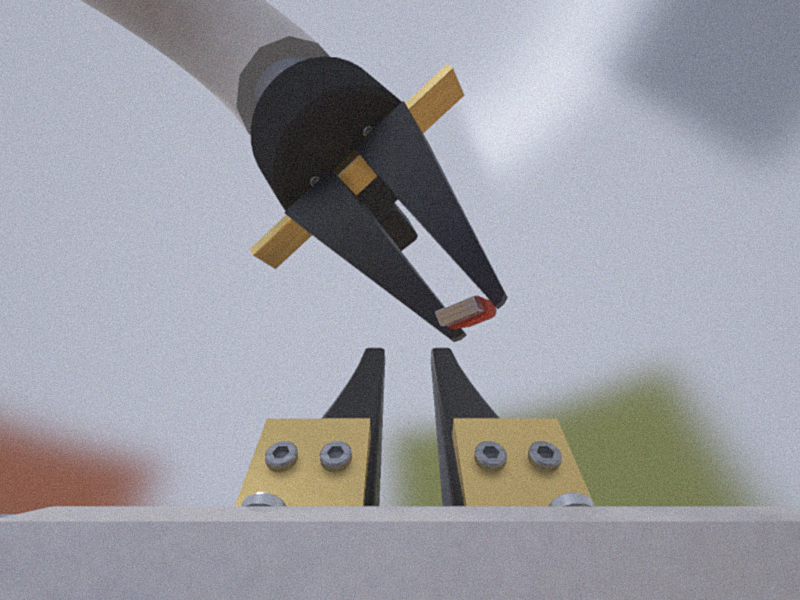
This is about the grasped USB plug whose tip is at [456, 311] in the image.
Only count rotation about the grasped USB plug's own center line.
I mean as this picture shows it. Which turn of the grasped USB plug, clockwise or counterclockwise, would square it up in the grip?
counterclockwise
